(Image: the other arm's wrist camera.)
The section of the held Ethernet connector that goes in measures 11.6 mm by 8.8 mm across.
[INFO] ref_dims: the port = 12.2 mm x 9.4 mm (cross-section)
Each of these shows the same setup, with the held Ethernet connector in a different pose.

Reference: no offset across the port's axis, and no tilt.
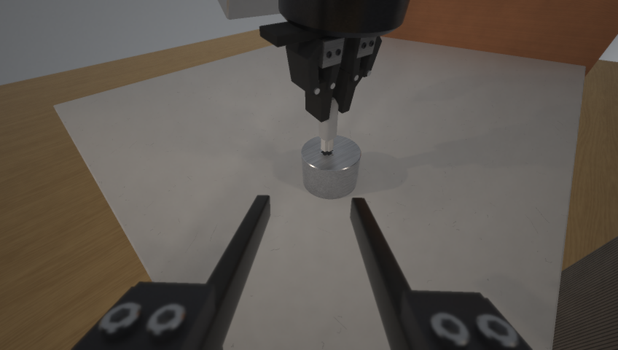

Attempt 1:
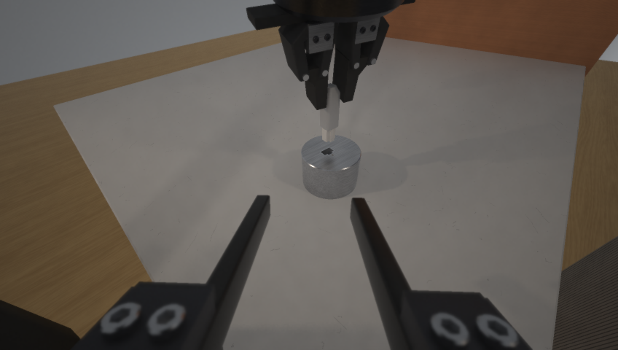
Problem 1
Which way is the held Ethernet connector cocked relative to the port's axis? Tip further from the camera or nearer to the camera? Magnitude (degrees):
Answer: 1° further
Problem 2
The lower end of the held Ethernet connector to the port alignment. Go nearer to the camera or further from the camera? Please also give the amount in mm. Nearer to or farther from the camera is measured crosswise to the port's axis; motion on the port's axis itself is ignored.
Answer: 1.5 mm nearer
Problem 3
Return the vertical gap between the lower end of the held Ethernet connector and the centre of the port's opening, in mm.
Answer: 14.3

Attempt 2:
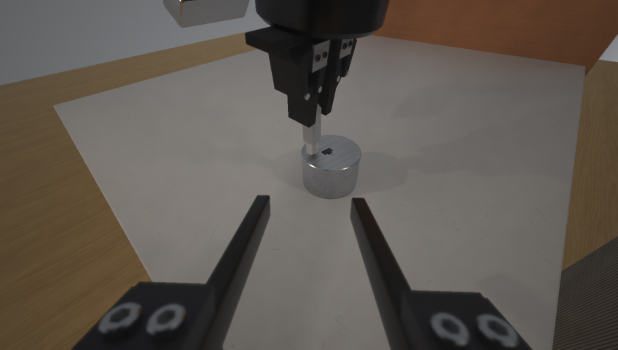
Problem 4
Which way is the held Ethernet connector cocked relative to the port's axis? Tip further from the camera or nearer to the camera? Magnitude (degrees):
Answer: 4° further
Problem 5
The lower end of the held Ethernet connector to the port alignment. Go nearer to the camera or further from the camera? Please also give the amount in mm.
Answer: 4.5 mm further
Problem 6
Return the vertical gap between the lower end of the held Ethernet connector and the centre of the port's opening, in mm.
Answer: 3.4

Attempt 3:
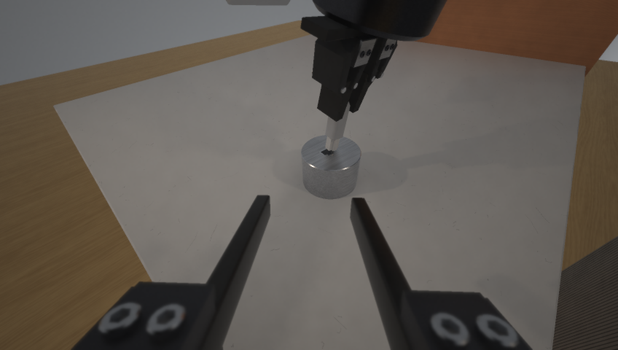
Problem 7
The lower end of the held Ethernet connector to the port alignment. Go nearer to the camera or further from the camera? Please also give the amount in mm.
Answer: 0.9 mm nearer
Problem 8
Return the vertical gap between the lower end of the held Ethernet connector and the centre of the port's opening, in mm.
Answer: 3.9
